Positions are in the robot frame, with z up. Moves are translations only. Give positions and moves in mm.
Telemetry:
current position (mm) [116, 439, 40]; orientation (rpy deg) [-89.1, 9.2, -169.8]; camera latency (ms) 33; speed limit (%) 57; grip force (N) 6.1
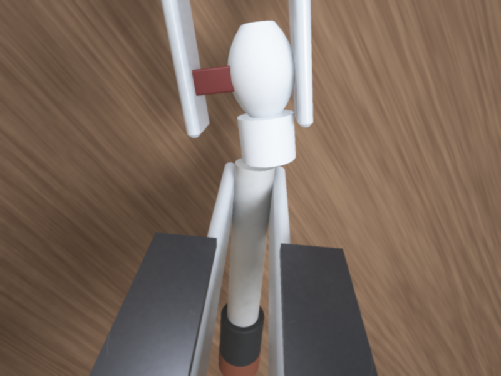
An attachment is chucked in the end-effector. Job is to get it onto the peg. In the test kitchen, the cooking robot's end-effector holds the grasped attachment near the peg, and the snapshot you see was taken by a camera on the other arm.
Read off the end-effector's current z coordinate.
40
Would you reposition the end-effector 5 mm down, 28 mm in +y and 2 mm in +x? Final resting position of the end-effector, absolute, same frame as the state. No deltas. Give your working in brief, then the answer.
Now at [116, 439, 40]
Move by [2, 28, -5]
x: 116 + 2 = 118
y: 439 + 28 = 467
z: 40 - 5 = 35
Answer: [118, 467, 35]
